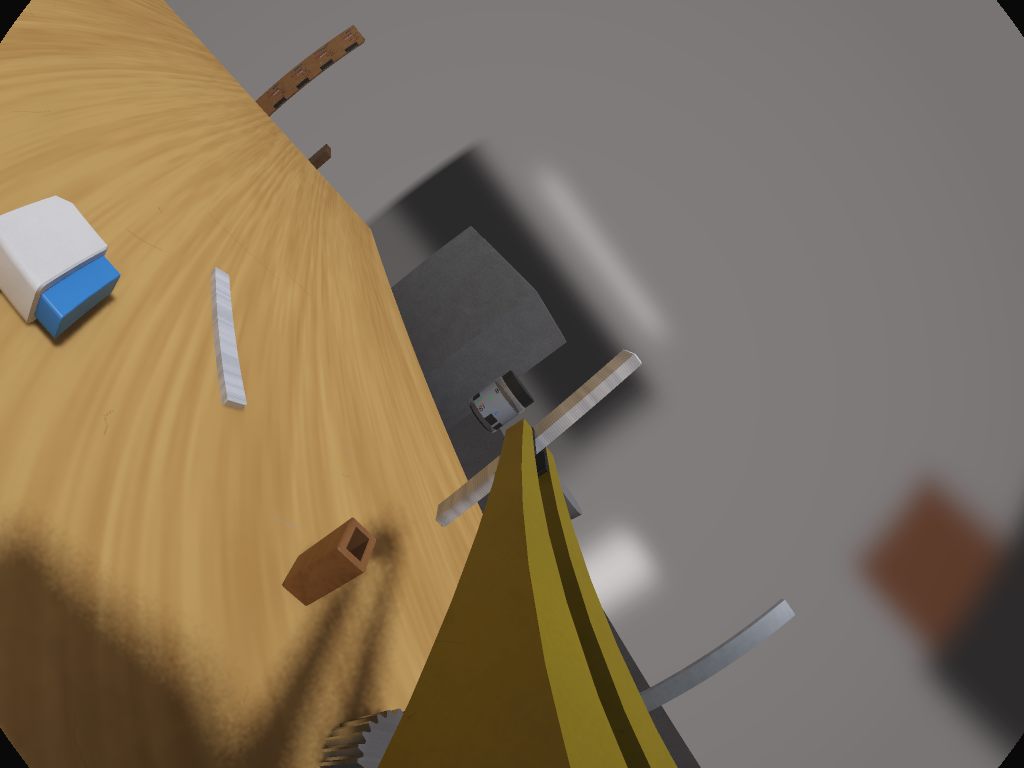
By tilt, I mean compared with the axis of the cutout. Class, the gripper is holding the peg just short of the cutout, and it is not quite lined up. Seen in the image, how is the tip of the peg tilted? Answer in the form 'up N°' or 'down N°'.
down 4°
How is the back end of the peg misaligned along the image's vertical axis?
Tilted up
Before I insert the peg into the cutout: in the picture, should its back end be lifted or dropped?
Dropped
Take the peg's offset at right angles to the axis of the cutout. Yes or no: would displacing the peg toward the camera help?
Yes
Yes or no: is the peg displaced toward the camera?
No
